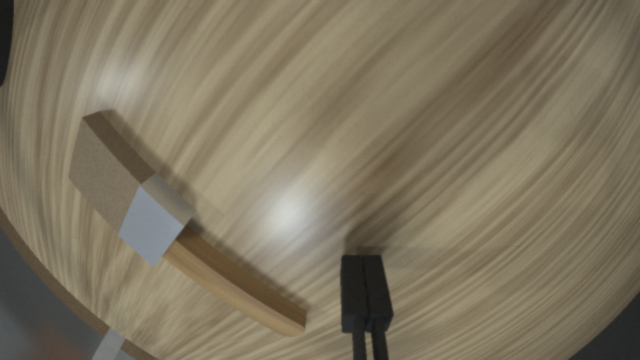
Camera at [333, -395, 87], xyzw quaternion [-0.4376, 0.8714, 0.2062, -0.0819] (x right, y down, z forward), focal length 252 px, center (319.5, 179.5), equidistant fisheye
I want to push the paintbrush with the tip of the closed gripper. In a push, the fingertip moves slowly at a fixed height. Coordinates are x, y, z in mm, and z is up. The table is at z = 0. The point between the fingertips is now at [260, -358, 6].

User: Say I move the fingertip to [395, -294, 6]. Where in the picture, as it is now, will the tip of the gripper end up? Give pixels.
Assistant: [82, 125]

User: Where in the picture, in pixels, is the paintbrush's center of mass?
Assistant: [164, 233]

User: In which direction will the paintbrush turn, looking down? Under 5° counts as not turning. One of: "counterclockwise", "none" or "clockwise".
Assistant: counterclockwise

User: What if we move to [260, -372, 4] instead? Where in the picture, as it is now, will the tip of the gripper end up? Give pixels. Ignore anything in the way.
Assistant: [386, 248]
